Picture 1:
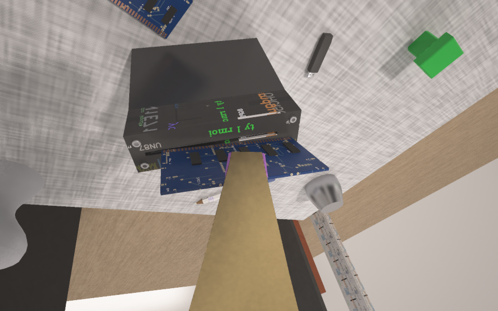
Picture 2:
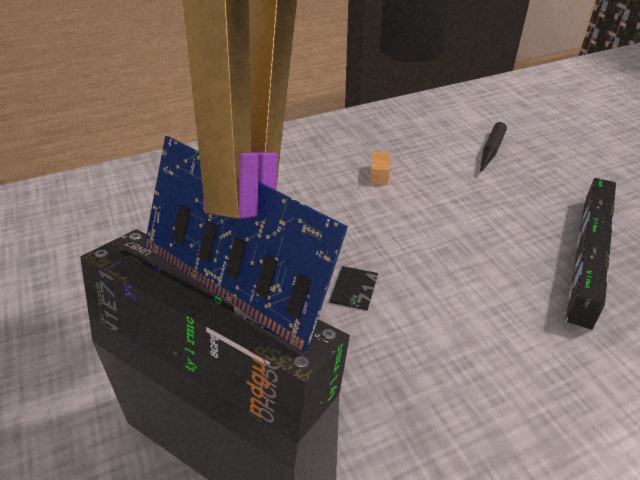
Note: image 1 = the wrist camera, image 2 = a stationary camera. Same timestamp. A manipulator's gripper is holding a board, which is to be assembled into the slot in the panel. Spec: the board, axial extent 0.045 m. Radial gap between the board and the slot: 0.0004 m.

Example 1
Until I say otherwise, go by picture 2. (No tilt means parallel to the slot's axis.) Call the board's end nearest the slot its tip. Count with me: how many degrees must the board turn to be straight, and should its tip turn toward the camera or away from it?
9 degrees, away from the camera.

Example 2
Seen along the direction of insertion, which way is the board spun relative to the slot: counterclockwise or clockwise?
It's spun clockwise.

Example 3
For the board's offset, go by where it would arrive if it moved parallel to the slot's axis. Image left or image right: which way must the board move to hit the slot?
Image left

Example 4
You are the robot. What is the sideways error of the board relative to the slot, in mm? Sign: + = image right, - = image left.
+7.0 mm

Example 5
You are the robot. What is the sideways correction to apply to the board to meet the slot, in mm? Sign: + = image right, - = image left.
-7.0 mm

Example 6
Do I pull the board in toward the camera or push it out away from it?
Push it out away from the camera, 6.7 mm.

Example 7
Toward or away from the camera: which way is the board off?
Toward the camera

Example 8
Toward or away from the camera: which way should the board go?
Away from the camera

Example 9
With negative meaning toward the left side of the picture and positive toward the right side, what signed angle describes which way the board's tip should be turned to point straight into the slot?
+12°

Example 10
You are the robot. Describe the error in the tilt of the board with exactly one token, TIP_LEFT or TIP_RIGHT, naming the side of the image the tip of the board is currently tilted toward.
TIP_LEFT

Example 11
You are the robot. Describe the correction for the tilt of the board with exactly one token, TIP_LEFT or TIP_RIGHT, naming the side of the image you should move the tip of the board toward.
TIP_RIGHT
